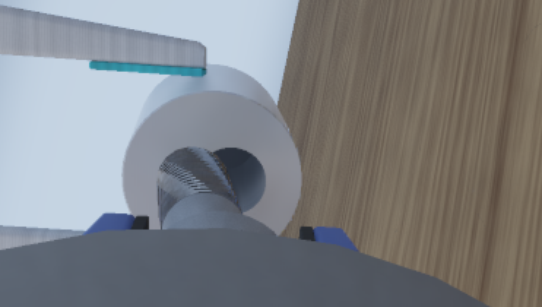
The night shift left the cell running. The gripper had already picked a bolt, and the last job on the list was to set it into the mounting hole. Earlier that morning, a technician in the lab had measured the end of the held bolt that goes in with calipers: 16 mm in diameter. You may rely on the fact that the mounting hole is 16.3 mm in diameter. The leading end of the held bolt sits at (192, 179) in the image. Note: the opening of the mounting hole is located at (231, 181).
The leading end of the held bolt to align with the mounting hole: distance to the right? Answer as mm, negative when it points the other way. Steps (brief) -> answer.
Tip at (192, 179), mounting hole at (231, 181)
Gap along the axis ≈ 5.3 mm
Pushed straight in, it lands at (192, 174)
Its miss has a component of 38.5 px to the left
Scale that way ≈ 4.37 px/mm
Offset = 38.5 / 4.37 = 8.8 mm
Answer: +8.8

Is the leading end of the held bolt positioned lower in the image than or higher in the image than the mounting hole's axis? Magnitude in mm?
Higher, 2.2 mm

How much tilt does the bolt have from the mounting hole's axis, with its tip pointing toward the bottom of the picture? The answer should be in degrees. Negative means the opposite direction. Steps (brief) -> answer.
Tip at (192, 179)
30 mm back along its center line: (200, 217)
If it were straight, that would be at (190, 216)
The difference has a component of 1.6 px toward the bottom of the picture
At about 4.95 px/mm, that's 1.6 / 4.95 = 0.3 mm
Its rear end leans asin(0.3 / 30) = 1° that way, so its tip points toward the top of the picture
Answer: -1

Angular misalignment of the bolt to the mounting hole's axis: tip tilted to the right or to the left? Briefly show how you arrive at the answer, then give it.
Tip at (192, 179)
30 mm back along its center line: (200, 217)
If it were straight, that would be at (190, 216)
The difference has a component of 10.2 px to the right
At about 5.25 px/mm, that's 10.2 / 5.25 = 1.9 mm
Its rear end leans asin(1.9 / 30) = 4° that way, so its tip points to the left
Answer: Left

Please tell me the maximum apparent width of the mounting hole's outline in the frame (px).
70 px

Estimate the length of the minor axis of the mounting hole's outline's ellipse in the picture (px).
67 px

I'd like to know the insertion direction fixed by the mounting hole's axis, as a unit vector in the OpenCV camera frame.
[-0.19, -0.28, 0.94]

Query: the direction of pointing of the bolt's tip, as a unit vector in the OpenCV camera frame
[-0.25, -0.29, 0.92]

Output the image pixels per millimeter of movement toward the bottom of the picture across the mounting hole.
4.2
